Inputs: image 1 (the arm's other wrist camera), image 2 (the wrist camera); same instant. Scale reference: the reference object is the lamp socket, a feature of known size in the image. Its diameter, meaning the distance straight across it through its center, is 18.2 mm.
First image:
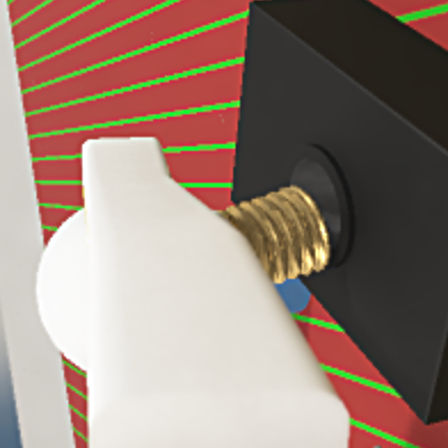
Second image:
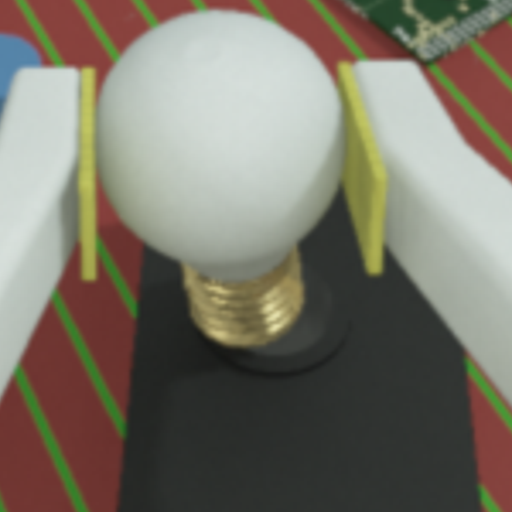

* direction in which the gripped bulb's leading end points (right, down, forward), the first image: [0.94, -0.28, 0.21]
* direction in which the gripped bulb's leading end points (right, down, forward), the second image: [0.17, 0.75, 0.64]

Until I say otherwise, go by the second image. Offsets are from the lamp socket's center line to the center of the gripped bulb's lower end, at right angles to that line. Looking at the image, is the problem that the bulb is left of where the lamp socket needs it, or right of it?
It's left of it.

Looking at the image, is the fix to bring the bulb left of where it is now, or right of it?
The fix is to bring it right.
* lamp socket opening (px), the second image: x=271, y=302
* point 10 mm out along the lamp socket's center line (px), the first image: x=266, y=215
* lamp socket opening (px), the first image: x=314, y=206
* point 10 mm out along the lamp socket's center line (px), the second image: x=275, y=260
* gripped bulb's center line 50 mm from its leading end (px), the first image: x=62, y=310
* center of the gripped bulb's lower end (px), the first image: x=308, y=226
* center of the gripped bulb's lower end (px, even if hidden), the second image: x=246, y=300

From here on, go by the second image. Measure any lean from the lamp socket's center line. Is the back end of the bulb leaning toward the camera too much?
Yes

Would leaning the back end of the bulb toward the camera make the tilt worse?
Yes

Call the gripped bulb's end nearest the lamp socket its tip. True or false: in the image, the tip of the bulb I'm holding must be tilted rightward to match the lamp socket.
False
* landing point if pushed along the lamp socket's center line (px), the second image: x=246, y=305
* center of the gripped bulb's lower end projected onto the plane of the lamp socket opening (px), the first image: x=314, y=225

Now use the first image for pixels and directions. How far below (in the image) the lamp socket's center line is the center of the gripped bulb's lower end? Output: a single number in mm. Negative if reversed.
3

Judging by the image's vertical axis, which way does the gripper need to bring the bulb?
Up
